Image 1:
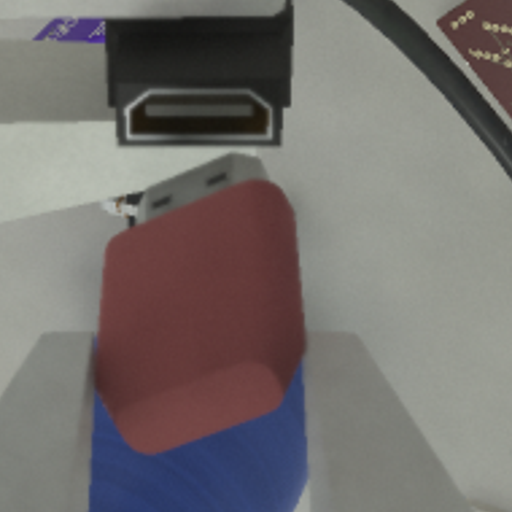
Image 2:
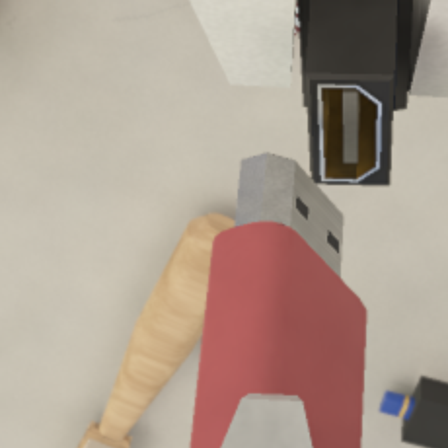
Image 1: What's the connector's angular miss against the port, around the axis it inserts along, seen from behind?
26 degrees counterclockwise
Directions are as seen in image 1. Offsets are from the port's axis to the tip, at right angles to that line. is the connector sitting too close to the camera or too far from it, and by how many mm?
too far from the camera, 4.5 mm
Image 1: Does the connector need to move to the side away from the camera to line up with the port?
No
